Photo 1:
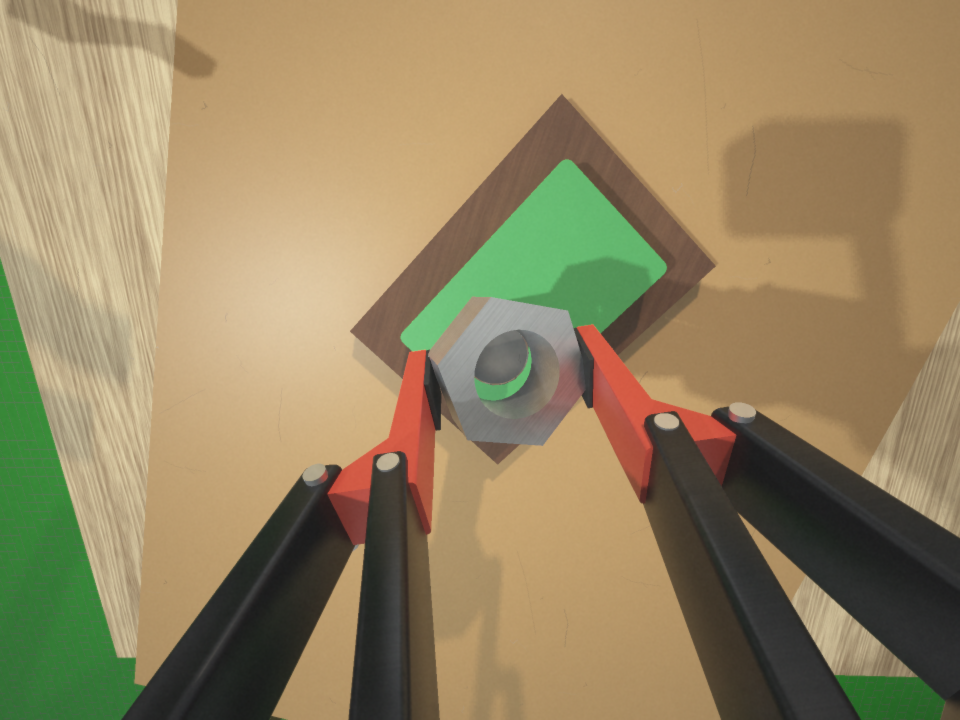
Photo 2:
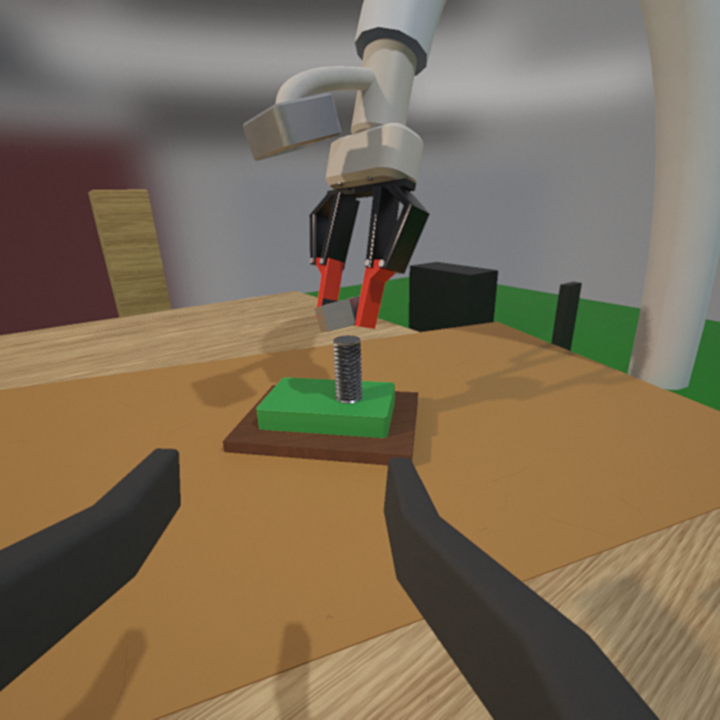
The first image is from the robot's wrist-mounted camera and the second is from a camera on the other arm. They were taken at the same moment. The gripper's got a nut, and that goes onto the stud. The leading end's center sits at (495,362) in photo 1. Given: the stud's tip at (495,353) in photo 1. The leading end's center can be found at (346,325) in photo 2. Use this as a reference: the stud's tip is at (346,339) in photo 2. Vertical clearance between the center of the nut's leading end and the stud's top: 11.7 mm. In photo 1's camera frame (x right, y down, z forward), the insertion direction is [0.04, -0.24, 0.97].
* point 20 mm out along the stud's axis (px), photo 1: (495,369)
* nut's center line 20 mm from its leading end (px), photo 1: (517,374)
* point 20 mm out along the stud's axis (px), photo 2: (345,315)
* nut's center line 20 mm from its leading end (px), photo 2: (339,301)
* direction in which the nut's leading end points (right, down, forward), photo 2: [0.26, 0.95, 0.16]
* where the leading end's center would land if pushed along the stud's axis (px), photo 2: (346,339)
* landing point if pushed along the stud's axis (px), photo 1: (495,354)

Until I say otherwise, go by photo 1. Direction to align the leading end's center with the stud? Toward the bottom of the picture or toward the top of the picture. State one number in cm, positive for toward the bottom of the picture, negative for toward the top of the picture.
0.0

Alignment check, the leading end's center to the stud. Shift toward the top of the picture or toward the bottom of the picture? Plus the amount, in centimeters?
0.0 cm

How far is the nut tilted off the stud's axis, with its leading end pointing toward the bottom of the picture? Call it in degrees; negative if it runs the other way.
5

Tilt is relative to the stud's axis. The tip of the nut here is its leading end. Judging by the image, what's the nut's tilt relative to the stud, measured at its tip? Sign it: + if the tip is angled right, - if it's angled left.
-17°

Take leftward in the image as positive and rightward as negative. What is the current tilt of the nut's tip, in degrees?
17°
